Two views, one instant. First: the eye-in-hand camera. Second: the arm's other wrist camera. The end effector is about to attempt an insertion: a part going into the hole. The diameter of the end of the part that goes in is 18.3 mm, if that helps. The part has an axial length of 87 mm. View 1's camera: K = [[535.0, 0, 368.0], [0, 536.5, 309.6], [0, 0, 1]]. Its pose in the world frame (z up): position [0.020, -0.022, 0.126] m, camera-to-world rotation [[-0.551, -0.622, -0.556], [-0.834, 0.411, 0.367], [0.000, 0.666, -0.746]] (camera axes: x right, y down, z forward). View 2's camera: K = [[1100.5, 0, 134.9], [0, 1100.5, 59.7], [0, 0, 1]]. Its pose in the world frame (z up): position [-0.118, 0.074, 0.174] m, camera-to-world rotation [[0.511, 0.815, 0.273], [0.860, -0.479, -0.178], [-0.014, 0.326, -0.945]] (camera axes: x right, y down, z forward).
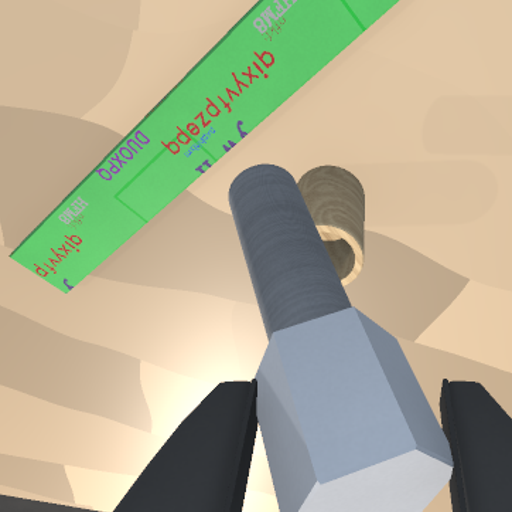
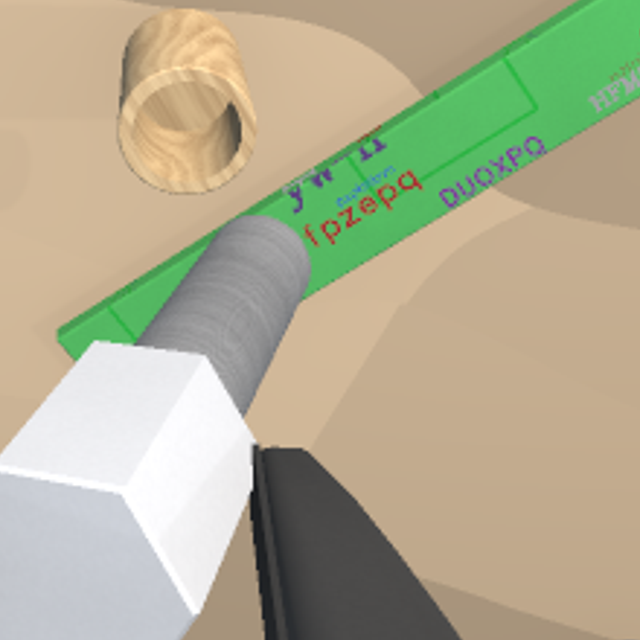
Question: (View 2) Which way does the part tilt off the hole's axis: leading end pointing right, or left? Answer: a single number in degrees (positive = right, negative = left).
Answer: 18

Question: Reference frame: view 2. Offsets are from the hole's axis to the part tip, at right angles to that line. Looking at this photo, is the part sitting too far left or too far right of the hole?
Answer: It's sitting too far right.

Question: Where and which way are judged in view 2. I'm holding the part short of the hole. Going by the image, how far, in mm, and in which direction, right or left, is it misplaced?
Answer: 9.4 mm, right

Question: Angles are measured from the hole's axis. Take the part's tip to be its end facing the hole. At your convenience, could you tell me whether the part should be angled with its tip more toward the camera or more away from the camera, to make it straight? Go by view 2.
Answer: Toward

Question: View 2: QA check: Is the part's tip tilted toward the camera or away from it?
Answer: The tip is tilted 9° away from the camera.

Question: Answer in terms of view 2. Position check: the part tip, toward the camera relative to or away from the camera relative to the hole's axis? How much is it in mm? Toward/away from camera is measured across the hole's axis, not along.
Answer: 25.3 mm away
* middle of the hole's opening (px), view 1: [323, 258]
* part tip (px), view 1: [263, 195]
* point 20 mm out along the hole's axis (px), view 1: [318, 303]
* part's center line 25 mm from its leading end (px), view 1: [285, 254]
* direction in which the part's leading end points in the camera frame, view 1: [-0.33, -0.69, 0.65]
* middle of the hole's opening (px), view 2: [187, 132]
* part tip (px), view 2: [259, 263]
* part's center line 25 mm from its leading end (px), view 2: [222, 325]
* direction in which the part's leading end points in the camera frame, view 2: [0.34, -0.22, 0.92]
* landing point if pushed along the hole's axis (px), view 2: [257, 254]
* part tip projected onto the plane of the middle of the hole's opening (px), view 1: [265, 189]

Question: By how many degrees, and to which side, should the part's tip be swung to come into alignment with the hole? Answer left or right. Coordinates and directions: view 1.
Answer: 20 degrees, right

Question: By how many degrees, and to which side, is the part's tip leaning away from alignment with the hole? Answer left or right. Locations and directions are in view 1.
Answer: 20 degrees, left
